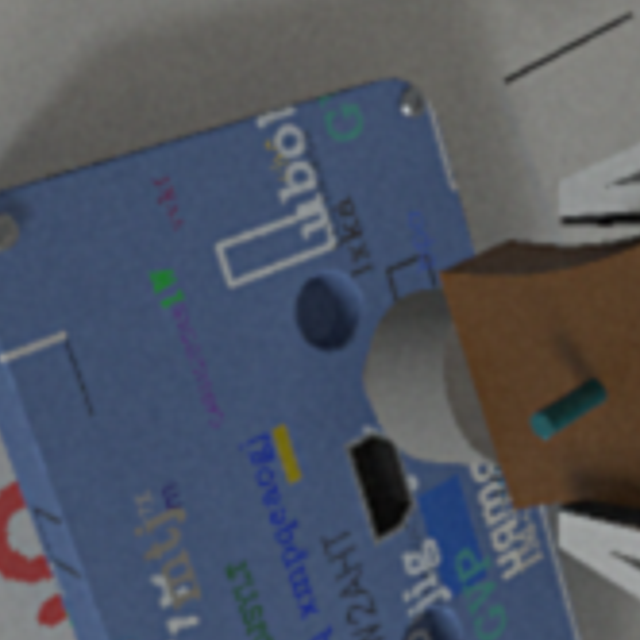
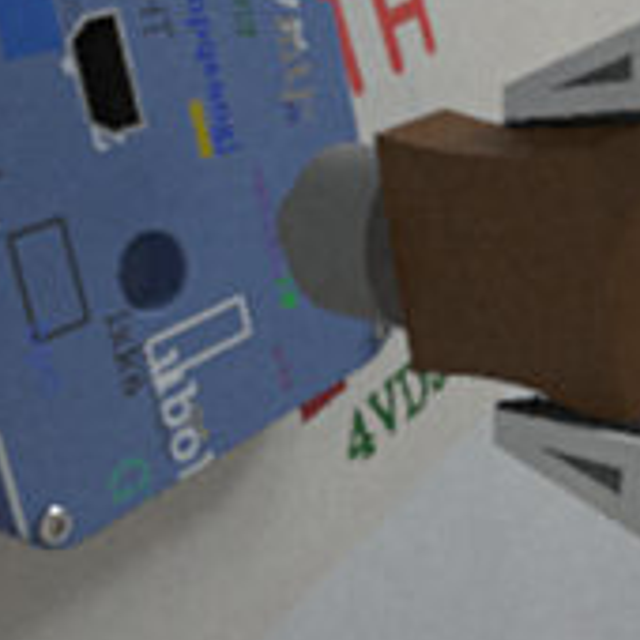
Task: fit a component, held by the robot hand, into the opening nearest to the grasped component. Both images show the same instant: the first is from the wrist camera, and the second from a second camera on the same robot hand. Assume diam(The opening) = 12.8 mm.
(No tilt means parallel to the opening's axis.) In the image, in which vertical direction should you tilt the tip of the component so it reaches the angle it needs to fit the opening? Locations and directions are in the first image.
Up
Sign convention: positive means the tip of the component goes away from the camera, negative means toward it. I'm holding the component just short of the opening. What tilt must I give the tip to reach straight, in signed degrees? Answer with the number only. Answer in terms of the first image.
3
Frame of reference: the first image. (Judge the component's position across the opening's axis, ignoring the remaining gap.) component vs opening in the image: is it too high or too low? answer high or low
low
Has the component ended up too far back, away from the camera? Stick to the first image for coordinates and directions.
No
